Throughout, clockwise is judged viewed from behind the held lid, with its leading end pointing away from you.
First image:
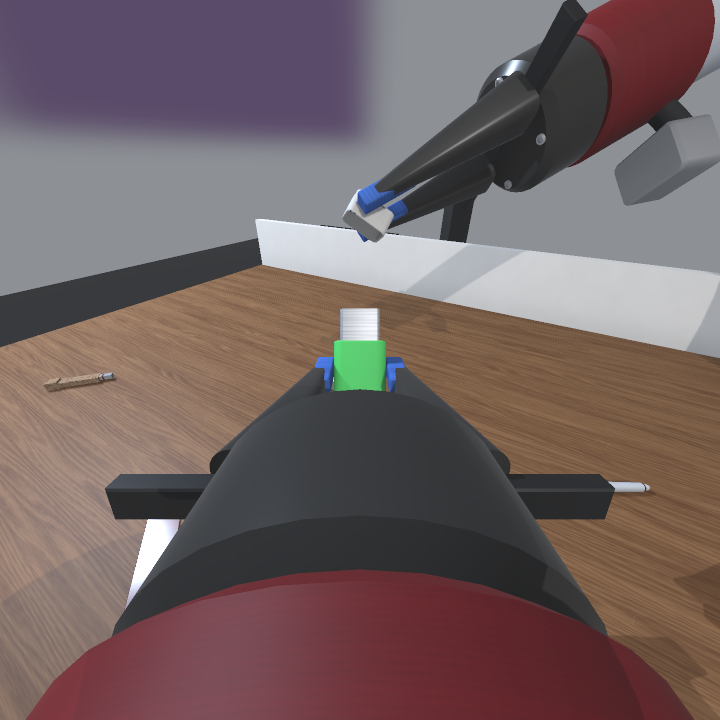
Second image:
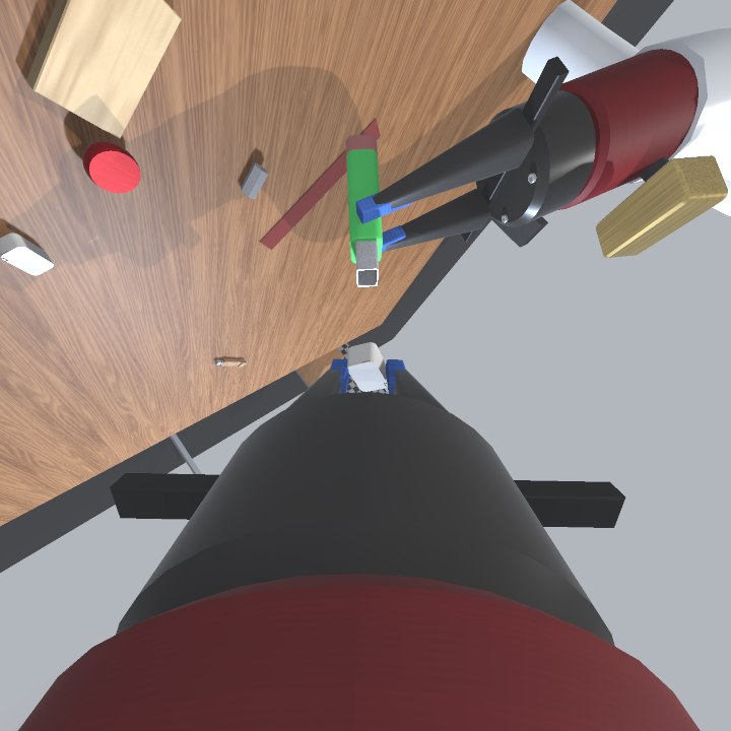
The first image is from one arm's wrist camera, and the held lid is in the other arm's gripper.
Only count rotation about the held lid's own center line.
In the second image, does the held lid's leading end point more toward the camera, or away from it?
away

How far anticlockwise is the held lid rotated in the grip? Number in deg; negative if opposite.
+21
